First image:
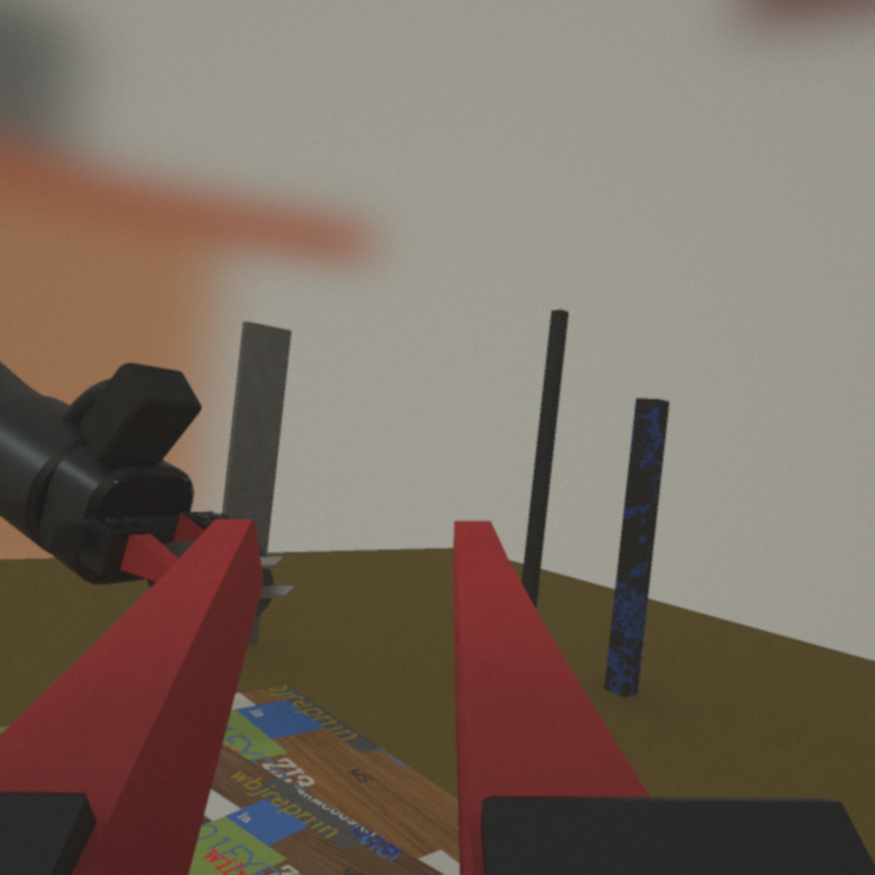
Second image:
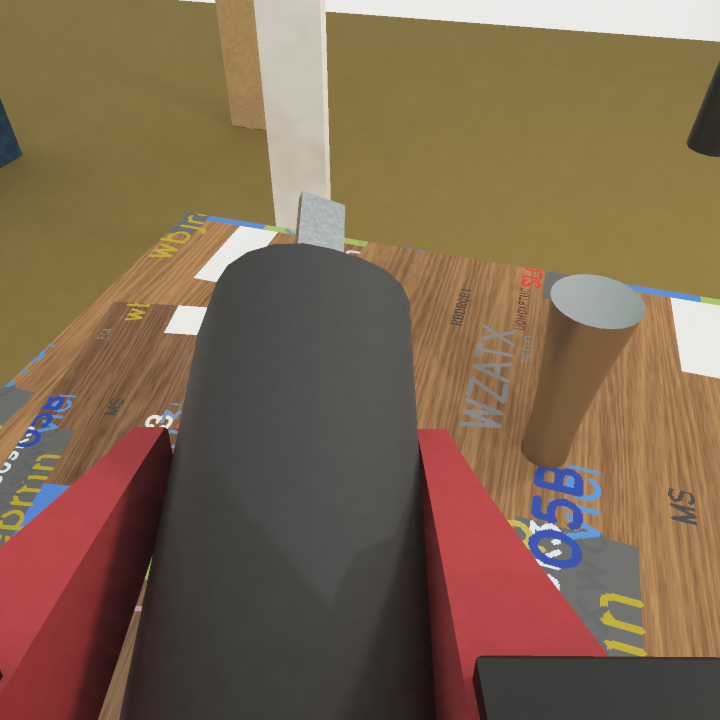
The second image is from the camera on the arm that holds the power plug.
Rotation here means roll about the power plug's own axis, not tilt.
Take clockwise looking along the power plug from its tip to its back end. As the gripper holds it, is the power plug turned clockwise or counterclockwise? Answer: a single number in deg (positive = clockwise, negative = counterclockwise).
-24
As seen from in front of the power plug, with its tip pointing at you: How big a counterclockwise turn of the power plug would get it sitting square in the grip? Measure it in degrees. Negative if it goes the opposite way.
-24
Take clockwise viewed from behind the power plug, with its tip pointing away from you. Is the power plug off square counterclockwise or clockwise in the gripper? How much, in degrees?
clockwise, 24°
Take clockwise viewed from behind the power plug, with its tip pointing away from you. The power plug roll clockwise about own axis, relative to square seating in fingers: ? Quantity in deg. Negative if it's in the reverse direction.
24
